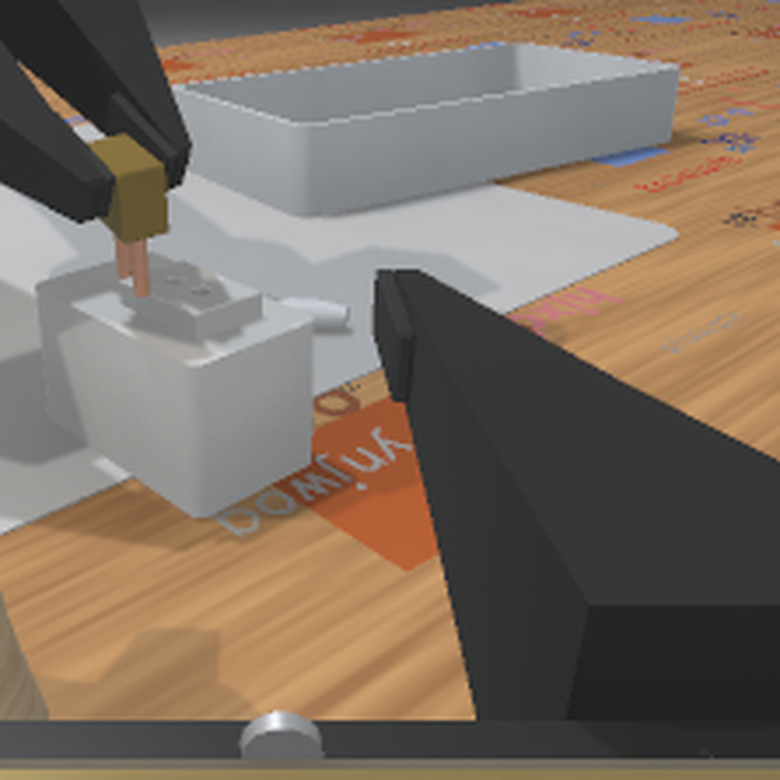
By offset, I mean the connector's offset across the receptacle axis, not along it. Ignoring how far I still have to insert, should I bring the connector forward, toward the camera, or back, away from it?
I should bring it back.

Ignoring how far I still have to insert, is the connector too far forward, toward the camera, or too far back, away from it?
It's too far forward.

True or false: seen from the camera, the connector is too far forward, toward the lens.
True

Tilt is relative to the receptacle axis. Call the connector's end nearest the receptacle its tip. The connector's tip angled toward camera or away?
away

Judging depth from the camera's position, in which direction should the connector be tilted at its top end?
Away from the camera's position

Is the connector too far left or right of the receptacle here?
left
